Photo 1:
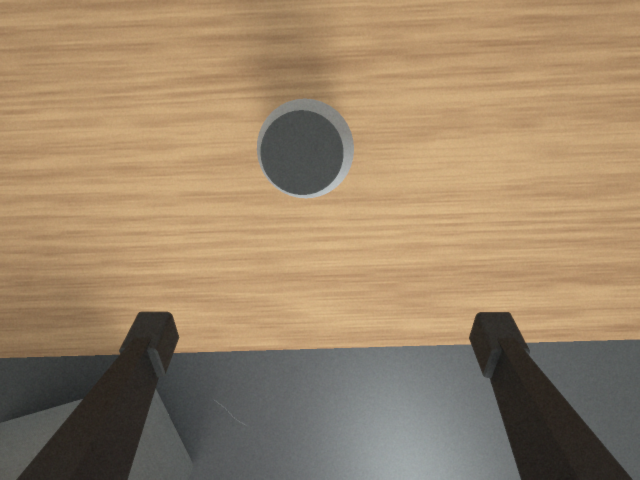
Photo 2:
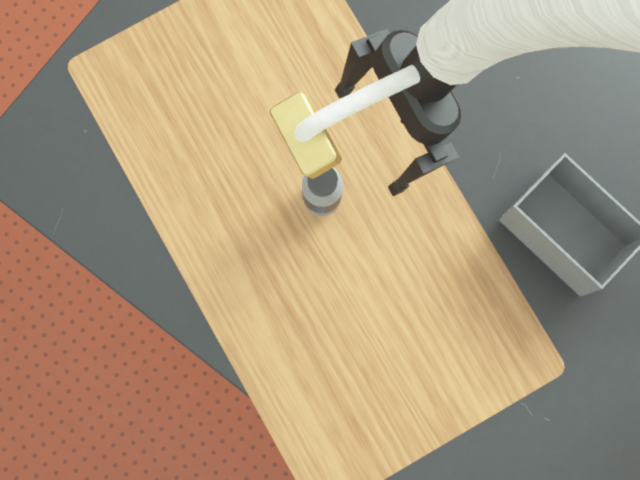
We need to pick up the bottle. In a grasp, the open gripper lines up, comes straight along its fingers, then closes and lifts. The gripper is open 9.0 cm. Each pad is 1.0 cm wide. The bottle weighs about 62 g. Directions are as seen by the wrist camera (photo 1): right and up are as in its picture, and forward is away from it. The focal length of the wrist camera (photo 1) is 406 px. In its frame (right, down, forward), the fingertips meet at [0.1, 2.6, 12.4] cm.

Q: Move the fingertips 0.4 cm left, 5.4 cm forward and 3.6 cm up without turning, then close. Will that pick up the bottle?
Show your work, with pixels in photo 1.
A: Open fingertips: [210, 217] and [415, 217]
Their height above the table: 5.1 cm
Way in: clear.
Between the pads: nothing. They close 0.6 cm to the side of it.
Answer: No.
